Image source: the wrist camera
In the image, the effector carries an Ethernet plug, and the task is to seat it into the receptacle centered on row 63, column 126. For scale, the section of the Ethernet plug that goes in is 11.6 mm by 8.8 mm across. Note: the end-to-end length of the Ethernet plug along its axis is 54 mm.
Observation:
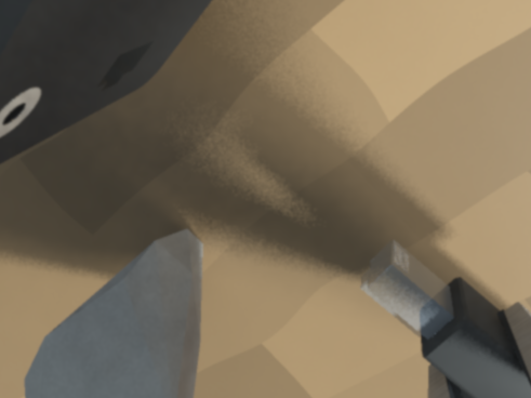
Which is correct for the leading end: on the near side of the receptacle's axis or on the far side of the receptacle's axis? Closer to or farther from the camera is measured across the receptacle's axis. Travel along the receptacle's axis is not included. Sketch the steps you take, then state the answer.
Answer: Leading end at (380, 262), receptacle at (126, 63)
Gap along the axis ≈ 56.5 mm
Pushed straight in, it lands at (154, 52)
Its miss has a component of 12.8 px to the far side
Scale that way ≈ 1.29 px/mm
Offset = 12.8 / 1.29 = 9.9 mm
Answer: far side
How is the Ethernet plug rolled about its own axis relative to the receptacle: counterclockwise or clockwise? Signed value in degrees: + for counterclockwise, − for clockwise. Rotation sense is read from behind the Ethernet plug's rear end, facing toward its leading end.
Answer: -7
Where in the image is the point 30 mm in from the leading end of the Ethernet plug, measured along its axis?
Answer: (499, 363)
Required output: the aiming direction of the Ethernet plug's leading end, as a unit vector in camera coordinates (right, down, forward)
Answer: [-0.76, -0.64, -0.07]
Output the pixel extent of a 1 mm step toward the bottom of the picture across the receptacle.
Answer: 6.1
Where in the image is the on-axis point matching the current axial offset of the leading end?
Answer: (374, 292)
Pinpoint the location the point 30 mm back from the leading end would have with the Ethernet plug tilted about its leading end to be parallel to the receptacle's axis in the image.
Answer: (493, 367)
